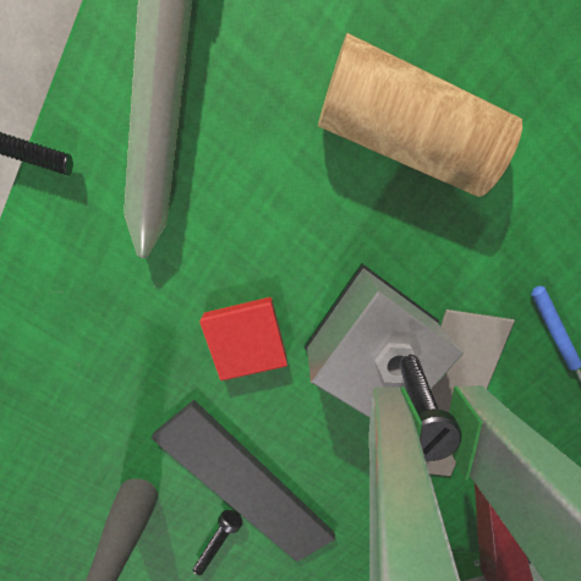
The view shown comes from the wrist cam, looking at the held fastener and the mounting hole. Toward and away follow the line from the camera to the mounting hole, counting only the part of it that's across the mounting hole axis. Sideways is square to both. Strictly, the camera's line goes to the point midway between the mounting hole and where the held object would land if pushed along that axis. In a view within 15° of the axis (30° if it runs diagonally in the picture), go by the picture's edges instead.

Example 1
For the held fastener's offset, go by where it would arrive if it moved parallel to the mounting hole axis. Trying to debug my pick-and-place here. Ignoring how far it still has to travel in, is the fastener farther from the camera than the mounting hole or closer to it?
Closer
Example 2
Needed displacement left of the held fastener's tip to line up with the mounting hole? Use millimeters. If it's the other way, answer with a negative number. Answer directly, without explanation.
4.2
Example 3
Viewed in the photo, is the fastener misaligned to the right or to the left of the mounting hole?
Right
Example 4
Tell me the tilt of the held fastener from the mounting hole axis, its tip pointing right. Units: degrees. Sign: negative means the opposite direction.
4.9
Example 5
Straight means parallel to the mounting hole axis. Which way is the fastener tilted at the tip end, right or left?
Right
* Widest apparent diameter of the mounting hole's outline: 23 px
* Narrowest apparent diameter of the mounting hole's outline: 19 px
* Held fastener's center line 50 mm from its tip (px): [432, 434]
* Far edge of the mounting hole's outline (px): [402, 374]
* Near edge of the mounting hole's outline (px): [393, 357]
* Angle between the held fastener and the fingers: 5.1°
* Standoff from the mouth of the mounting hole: 7.3 mm
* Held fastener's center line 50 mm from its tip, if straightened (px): [448, 430]
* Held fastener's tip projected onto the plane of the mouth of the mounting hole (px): [405, 356]
